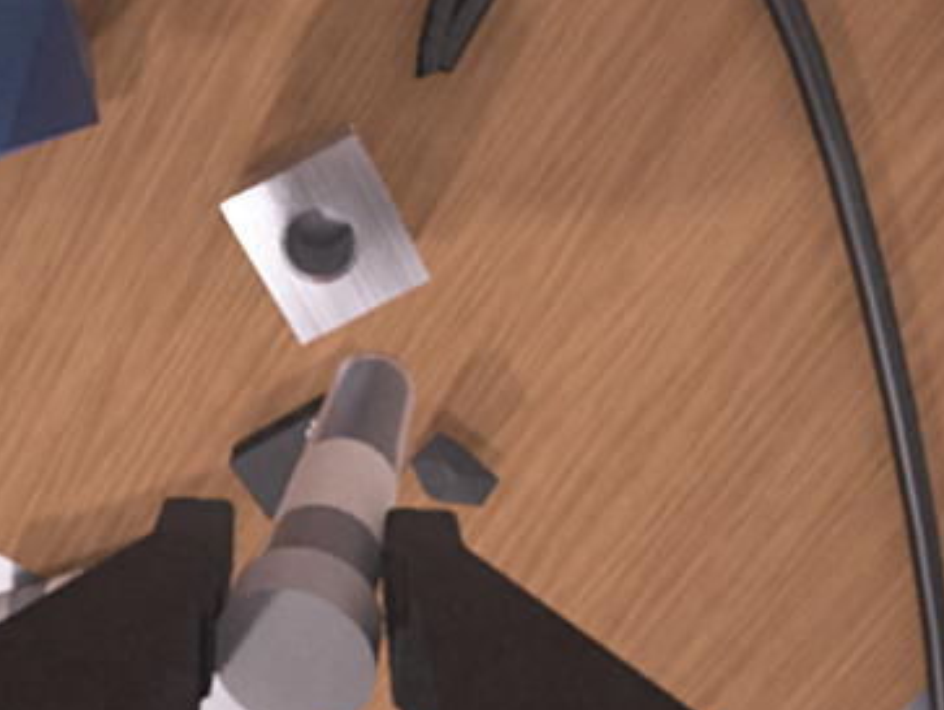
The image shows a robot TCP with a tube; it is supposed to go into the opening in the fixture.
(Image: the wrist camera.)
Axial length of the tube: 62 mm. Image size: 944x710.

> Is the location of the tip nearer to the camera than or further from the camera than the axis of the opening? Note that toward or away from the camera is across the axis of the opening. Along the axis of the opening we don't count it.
Further

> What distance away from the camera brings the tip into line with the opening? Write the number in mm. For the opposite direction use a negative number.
-16

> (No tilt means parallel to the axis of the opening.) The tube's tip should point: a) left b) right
a

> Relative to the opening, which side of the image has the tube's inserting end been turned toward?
Right
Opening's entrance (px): (319, 244)
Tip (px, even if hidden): (375, 386)
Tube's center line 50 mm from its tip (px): (316, 581)
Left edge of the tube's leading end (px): (339, 386)
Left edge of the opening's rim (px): (283, 246)
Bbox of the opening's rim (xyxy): [283, 208, 355, 278]
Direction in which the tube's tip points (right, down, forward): [0.20, -0.26, 0.94]

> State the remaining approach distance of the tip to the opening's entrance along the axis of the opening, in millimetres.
Unclear from nearly end-on: about 23 to 41 mm. A side view would help.
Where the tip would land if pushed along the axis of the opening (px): (364, 314)
